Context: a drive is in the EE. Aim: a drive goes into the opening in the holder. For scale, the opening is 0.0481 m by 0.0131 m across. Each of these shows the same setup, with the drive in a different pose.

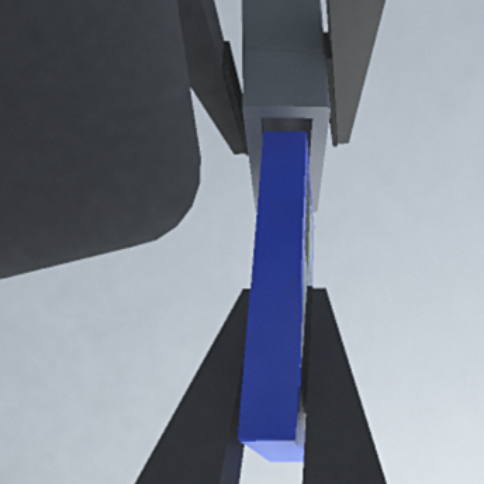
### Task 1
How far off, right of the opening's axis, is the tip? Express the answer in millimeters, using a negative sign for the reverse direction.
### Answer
1
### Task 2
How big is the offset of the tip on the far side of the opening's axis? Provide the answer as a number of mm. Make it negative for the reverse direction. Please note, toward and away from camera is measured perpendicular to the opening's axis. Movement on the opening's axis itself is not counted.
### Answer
2
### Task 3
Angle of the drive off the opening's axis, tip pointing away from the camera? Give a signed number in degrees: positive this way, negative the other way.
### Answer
6
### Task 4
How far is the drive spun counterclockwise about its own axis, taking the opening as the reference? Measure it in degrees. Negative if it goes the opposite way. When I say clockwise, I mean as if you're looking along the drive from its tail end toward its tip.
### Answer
5
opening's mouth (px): (286, 169)
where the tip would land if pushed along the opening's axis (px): (291, 172)

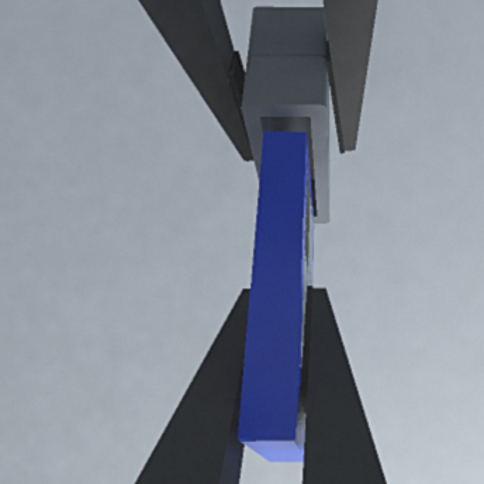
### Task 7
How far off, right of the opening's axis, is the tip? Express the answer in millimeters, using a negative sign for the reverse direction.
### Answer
0
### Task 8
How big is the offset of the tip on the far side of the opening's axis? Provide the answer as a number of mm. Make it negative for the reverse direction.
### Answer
0
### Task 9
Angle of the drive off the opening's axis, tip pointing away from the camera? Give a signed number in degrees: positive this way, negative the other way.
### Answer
0
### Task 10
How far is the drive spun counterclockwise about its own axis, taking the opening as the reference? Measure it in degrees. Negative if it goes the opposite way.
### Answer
0
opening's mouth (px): (292, 174)
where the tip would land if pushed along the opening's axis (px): (292, 174)

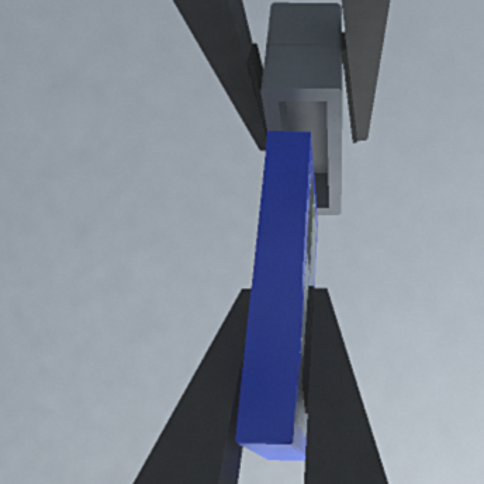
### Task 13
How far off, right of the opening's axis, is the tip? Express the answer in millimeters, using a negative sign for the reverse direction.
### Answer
-3
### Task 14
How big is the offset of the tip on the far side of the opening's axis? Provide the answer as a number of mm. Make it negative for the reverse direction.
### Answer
-2
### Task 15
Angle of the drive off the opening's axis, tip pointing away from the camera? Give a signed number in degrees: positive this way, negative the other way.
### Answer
-4
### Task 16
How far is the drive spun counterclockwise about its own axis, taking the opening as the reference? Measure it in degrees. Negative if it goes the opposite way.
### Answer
0
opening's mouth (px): (307, 162)
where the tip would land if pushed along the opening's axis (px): (297, 156)

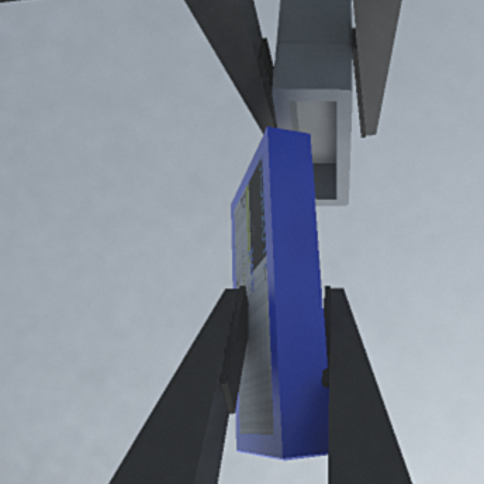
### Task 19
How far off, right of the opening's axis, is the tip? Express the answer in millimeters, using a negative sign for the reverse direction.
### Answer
-15
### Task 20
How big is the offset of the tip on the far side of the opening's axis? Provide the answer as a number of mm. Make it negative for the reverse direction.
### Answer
-8
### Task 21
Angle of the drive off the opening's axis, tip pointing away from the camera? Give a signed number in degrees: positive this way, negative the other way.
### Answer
-8
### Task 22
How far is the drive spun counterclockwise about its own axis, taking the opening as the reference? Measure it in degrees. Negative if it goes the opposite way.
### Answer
-22
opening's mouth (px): (316, 157)
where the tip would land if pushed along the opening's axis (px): (268, 135)

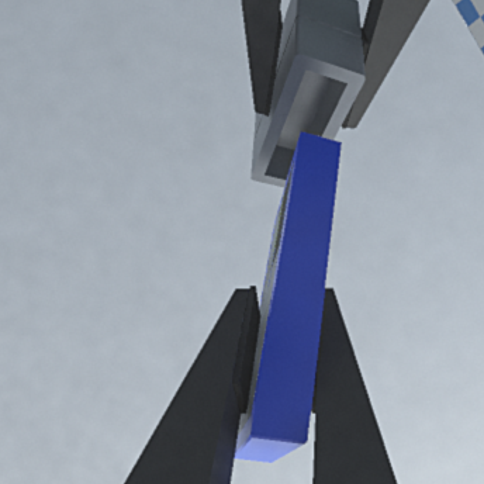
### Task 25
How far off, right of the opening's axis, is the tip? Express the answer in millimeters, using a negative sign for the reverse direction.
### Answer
1
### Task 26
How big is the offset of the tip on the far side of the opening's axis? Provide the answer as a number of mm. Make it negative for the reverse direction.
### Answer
-3
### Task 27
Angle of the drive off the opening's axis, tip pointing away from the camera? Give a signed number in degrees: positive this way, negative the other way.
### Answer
-3
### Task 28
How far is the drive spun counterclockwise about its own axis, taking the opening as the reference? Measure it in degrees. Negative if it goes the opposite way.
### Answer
7
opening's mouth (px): (301, 134)
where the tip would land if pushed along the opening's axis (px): (304, 128)

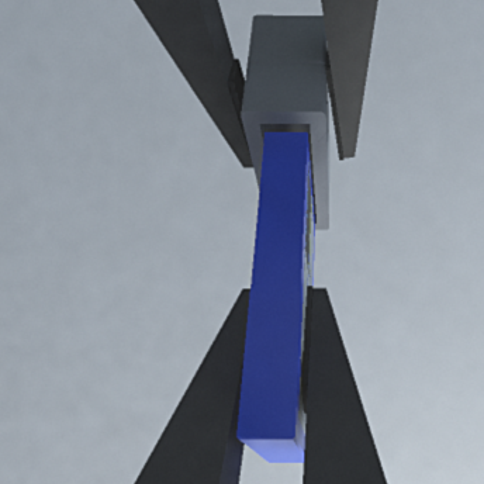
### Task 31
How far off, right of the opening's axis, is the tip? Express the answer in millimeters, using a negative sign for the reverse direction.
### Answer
0
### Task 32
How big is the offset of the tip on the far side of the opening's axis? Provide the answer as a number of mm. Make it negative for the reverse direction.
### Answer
-1
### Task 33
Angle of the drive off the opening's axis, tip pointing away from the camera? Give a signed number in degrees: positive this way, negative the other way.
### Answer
0
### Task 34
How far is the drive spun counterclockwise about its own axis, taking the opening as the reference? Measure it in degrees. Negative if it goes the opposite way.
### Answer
0
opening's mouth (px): (292, 181)
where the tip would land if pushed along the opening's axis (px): (293, 179)

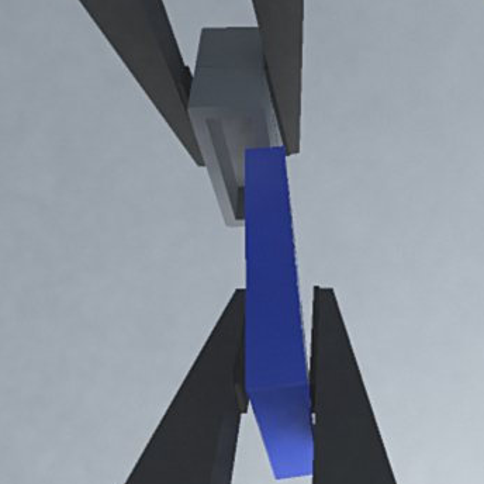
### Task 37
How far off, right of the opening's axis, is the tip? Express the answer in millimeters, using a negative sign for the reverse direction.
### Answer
11
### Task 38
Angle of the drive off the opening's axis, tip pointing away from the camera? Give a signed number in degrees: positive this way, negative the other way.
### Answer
12
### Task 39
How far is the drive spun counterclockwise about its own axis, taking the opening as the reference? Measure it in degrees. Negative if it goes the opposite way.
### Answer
0
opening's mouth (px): (242, 175)
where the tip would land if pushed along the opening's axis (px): (275, 175)

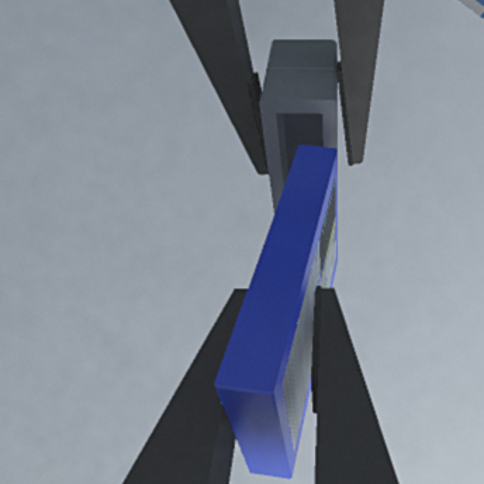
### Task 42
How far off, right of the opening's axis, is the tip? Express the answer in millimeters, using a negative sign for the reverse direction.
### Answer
6
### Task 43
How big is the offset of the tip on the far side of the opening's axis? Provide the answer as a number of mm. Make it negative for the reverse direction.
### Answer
4
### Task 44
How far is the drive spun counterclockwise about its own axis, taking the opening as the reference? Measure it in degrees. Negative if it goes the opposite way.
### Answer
0
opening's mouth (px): (303, 181)
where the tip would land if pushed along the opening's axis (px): (321, 193)
